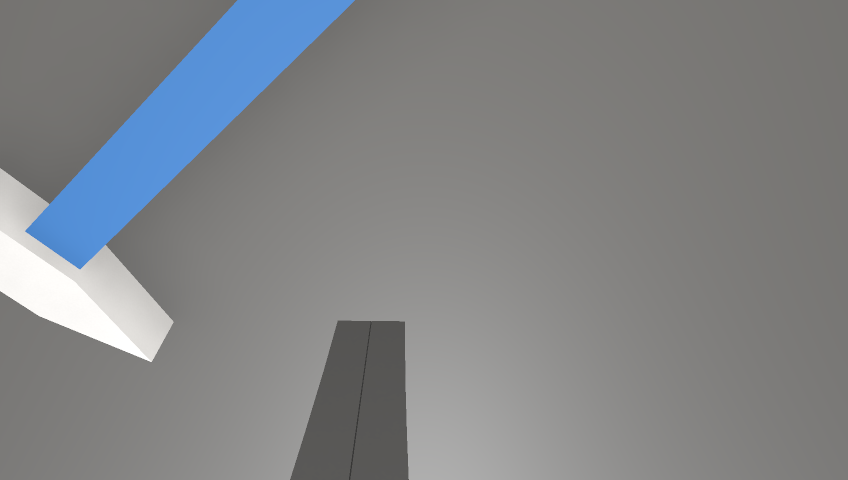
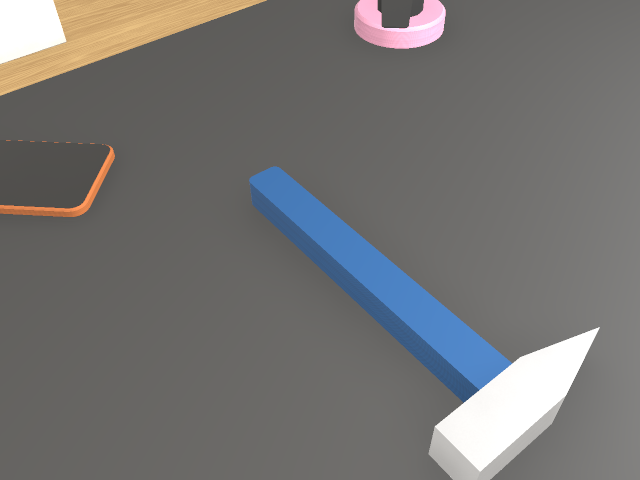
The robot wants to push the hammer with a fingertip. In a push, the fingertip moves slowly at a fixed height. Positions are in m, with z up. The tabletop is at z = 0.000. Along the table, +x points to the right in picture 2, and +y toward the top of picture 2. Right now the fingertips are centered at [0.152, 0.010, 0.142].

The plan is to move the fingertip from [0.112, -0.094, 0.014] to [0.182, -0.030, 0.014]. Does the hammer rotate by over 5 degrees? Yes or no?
Yes

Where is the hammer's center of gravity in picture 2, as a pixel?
[492, 391]
